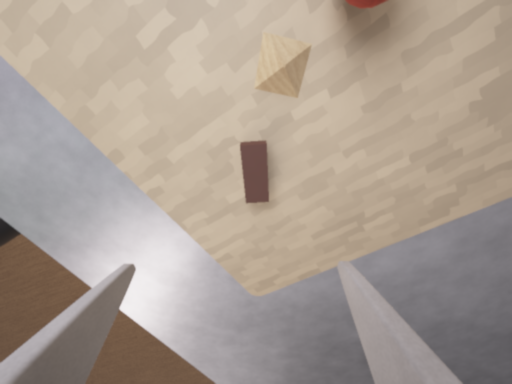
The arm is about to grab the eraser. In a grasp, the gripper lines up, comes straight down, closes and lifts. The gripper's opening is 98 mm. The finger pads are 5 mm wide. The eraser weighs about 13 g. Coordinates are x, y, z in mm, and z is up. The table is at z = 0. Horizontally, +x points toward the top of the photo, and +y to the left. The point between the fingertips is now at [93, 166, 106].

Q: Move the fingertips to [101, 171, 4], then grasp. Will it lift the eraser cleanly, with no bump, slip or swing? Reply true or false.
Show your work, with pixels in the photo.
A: Open fingertips: [186, 170] and [292, 169]
Their height above the table: 4 mm
Way in: clear.
The fingers overlap it by 8 mm from their tips.
Width at the pads: 21 mm
Once gripped, the pads press on it head-on.
Weight: about 13 g
Center of mass: [255, 173], 3 mm horizontally from the middle of where it's gripped
The pads can hold that.
Answer: true

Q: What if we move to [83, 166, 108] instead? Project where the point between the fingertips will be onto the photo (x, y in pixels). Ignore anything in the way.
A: [237, 282]

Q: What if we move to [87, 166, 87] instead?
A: [239, 245]

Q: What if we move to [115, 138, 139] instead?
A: [321, 304]
